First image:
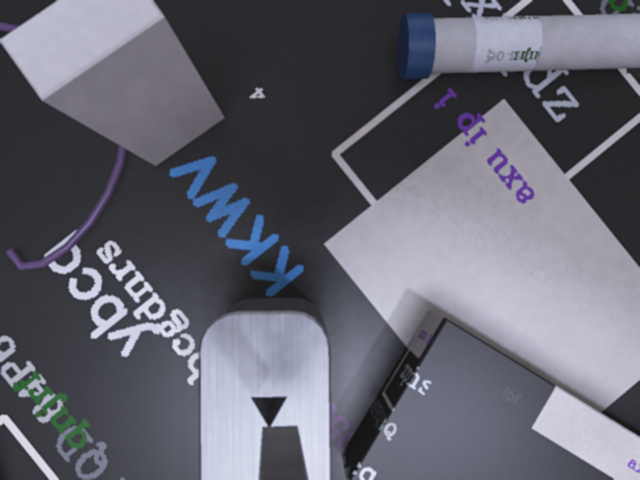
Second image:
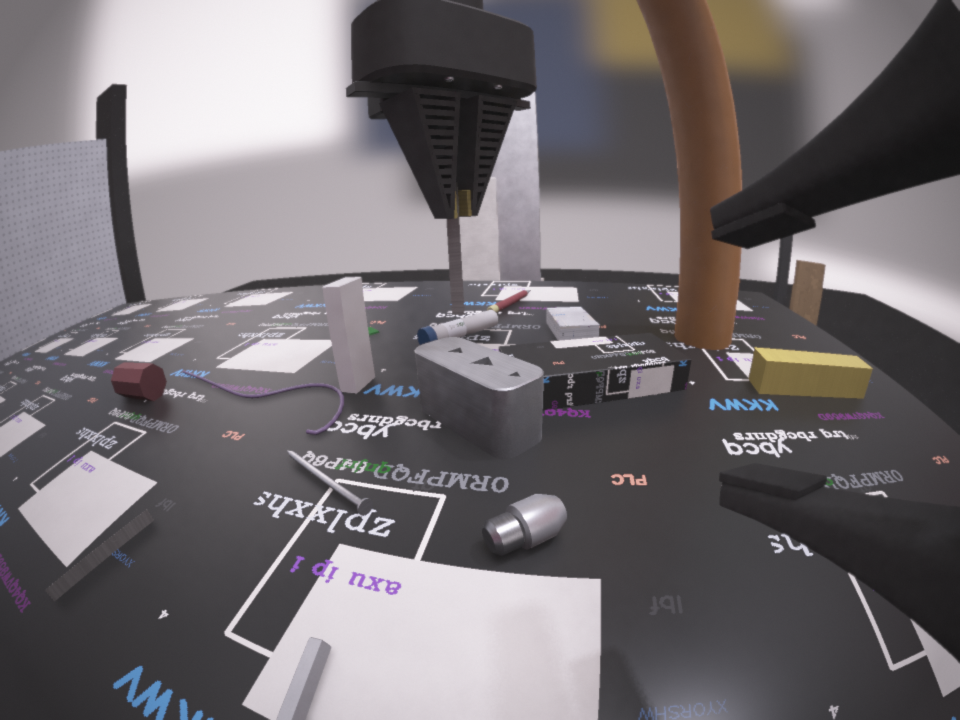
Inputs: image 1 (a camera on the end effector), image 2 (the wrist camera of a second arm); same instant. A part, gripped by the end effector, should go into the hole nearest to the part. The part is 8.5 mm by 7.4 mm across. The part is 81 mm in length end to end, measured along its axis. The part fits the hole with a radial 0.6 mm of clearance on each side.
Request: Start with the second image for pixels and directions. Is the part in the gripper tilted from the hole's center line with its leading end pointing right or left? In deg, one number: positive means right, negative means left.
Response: 0

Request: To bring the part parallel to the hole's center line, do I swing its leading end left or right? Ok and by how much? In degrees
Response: 0 degrees

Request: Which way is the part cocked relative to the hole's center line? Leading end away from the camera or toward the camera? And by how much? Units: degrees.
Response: toward, 6 degrees

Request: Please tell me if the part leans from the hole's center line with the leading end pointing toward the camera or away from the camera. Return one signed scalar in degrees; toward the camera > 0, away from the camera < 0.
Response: +6

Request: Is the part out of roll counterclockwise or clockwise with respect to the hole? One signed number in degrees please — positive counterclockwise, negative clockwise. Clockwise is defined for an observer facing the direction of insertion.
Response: 0

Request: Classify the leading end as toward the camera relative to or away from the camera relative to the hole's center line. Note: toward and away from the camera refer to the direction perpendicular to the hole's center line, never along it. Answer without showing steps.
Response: away

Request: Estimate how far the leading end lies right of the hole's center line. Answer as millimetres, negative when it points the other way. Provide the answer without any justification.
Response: +3.4

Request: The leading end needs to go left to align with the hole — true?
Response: yes

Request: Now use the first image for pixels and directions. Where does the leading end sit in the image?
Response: (280, 436)

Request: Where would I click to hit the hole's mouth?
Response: (269, 407)

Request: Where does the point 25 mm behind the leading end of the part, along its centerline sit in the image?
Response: (282, 470)

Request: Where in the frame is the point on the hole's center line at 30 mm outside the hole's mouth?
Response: (260, 446)

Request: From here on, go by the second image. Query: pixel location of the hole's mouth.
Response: (456, 350)

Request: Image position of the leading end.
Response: (459, 314)

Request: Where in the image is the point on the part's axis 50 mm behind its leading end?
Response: (455, 233)

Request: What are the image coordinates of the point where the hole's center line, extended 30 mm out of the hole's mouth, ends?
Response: (453, 304)

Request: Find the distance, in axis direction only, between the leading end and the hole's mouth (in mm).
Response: 22.9 mm

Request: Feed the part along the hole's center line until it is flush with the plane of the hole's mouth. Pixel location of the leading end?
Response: (462, 349)

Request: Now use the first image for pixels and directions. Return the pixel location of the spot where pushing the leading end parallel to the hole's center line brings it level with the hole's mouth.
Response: (283, 407)
